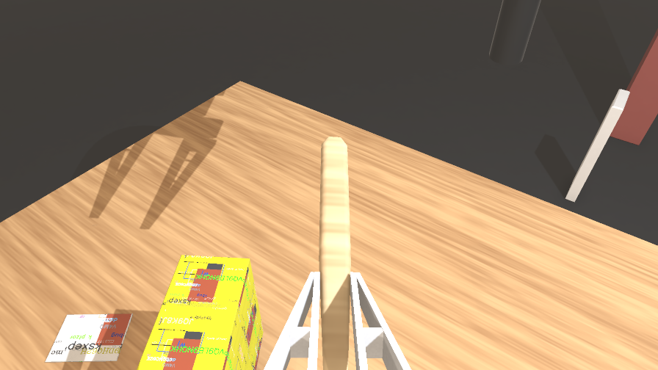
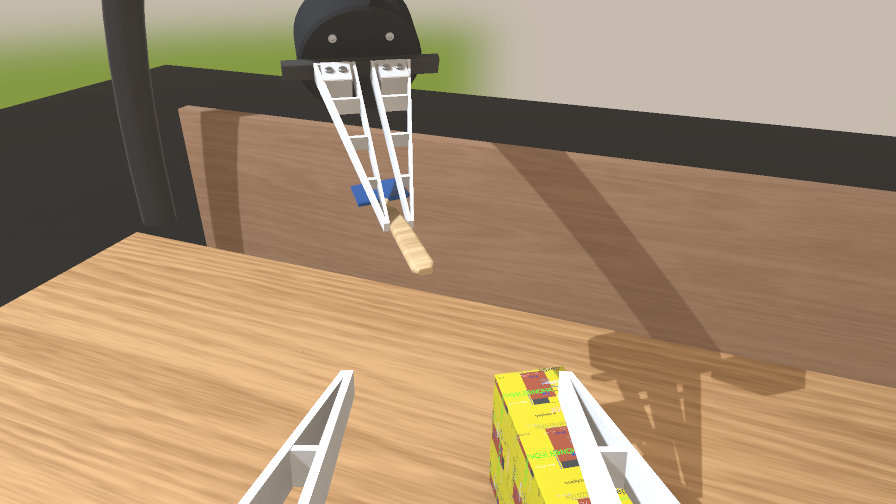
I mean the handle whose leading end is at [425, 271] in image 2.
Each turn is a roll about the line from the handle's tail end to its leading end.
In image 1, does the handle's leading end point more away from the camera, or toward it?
away
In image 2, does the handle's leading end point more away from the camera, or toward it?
toward
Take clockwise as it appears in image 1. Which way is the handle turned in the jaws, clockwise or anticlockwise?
clockwise
